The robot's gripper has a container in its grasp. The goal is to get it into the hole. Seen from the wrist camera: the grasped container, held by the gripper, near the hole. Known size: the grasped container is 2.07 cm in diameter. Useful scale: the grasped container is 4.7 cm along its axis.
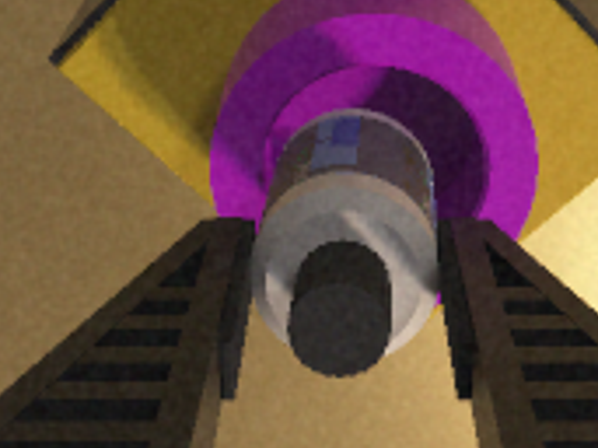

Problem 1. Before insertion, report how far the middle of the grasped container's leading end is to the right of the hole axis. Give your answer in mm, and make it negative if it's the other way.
-2.7

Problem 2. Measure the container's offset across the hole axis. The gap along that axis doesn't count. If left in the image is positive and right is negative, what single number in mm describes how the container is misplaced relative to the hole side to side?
+2.7 mm

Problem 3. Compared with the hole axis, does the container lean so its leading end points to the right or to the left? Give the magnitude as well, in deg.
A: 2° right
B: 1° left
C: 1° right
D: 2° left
A

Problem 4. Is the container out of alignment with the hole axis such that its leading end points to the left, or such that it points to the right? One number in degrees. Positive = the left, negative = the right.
-2

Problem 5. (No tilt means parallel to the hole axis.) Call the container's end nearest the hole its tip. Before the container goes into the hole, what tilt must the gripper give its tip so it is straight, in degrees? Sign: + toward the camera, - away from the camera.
+5°

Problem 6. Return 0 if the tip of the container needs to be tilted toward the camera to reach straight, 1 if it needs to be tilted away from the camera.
0

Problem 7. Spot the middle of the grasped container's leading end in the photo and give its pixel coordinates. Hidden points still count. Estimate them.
(353, 181)

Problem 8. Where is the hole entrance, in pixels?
(373, 173)

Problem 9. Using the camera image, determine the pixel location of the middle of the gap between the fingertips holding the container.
(346, 243)

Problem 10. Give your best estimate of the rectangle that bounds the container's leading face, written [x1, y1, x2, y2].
[290, 120, 416, 240]

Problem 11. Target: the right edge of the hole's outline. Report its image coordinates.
(485, 170)

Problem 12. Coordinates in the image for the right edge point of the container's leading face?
(416, 179)

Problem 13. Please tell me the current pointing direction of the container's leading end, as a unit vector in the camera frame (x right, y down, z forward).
[0.04, -0.38, 0.93]

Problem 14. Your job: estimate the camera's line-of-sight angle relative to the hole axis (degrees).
23°

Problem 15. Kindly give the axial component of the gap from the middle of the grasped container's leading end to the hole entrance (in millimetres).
1.0 mm

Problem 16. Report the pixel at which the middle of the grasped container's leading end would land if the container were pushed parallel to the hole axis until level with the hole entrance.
(353, 178)

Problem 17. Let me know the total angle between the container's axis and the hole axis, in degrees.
6°
